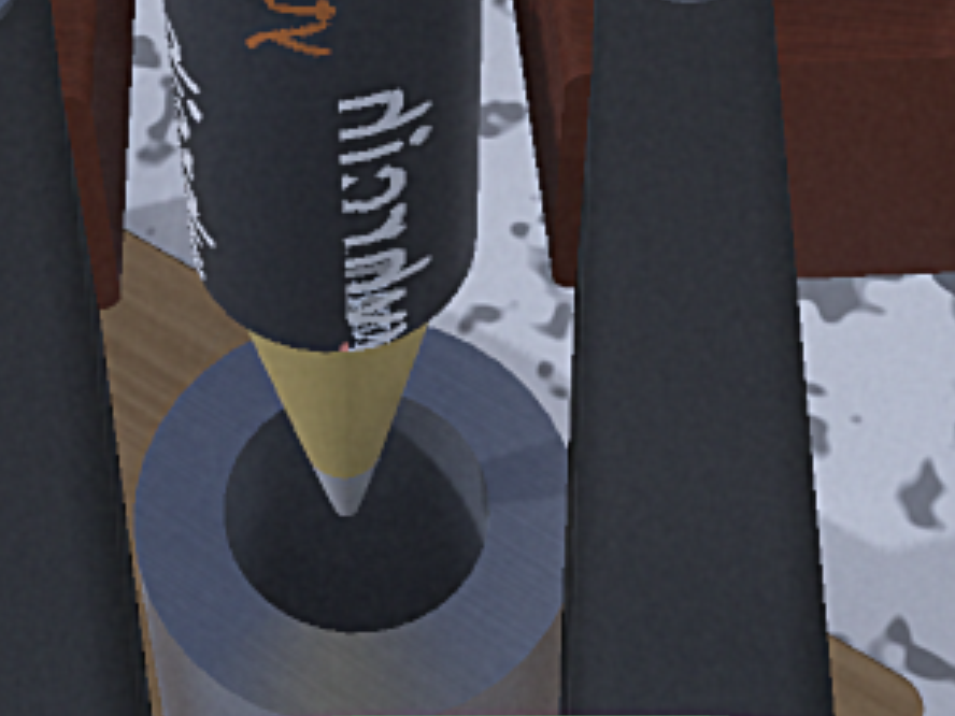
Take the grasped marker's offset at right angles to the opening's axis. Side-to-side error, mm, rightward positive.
-1 mm
